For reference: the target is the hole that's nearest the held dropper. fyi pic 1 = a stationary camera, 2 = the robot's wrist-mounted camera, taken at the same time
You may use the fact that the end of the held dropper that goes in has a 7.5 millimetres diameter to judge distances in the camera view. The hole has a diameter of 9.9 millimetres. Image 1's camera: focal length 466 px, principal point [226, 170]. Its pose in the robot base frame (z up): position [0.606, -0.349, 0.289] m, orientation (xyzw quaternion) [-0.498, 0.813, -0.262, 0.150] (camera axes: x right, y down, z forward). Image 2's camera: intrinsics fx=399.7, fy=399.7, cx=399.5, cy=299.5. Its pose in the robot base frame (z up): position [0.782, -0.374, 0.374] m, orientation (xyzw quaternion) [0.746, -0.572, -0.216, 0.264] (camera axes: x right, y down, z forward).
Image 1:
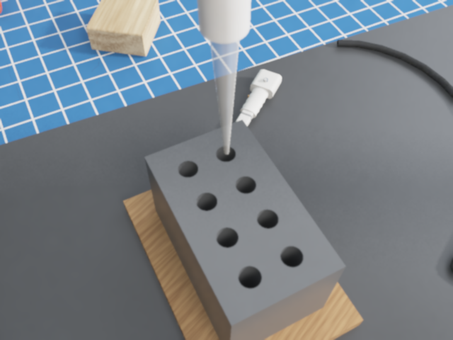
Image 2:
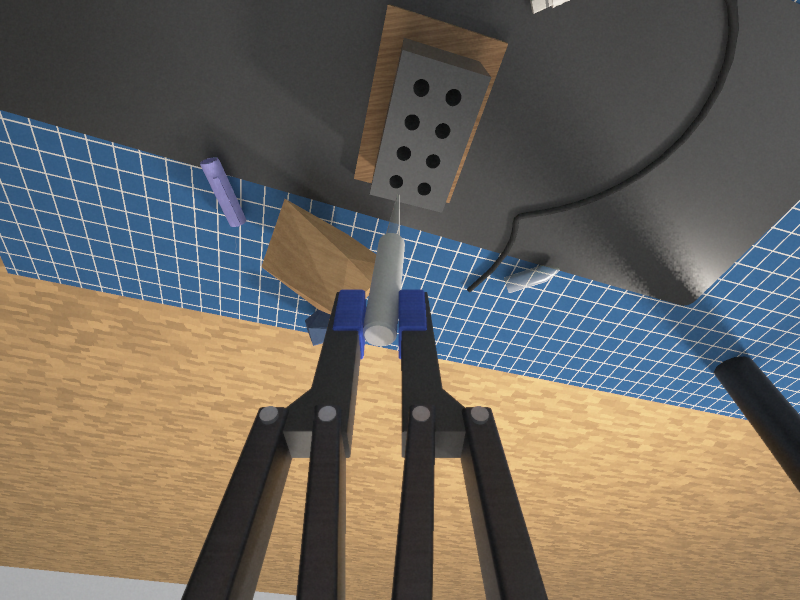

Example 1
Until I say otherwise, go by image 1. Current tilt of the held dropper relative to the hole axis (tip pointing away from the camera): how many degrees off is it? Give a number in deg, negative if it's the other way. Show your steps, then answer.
If it were straight, the held dropper would be seen about 37° from end-on
It's seen about 36° from end-on
Its tail end leans 37 - 36 = 1° nearer to the camera, so its tip points further from the camera
Final answer: +1
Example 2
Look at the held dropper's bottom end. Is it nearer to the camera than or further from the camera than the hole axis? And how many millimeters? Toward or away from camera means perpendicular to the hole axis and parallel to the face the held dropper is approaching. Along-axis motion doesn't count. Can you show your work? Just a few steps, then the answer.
Image 1: tip at [226, 152], hole at [227, 237]
Image 2: tip at [398, 195], hole at [403, 153]
Let g be the gap along the axis, d the offset away from image 1's camera, and s the offset to the right in image 1
s ≈ -1.4 mm
In image 1 it looks 27.3 mm out along the axis: 0.45 g + 0.89 d + 0.01 s = 27.3
In image 2 it looks 21.6 mm out along the axis: 0.34 g - 0.7 d + 0.63 s = 21.6
Solving: g = 63.4 mm, d = -1.3 mm
Final answer: Nearer, 1.3 mm
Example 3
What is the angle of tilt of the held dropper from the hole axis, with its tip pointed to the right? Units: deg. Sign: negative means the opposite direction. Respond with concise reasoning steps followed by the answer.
Tip at [226, 152]
50 mm back along its center line: [224, 28]
If it were straight, that would be at [229, 25]
The difference has a component of 5.4 px to the left
At about 4.21 px/mm, that's 5.4 / 4.21 = 1.3 mm
Its tail end leans asin(1.3 / 50) = 1° that way, so its tip points to the right
Final answer: +1
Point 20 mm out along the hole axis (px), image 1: [228, 214]
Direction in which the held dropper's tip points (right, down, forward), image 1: [0.01, 0.56, 0.83]
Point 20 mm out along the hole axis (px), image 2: [403, 164]
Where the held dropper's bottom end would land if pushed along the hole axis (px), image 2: [400, 153]
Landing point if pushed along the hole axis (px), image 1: [224, 240]
